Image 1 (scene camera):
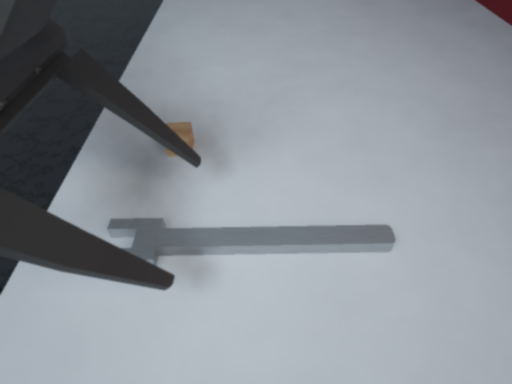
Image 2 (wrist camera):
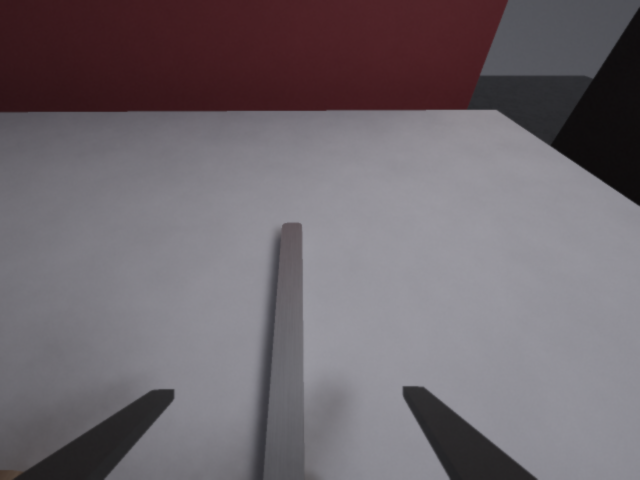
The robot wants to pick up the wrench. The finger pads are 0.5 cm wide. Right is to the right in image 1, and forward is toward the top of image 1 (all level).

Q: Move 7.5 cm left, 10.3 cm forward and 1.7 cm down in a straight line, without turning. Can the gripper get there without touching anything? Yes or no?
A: Yes
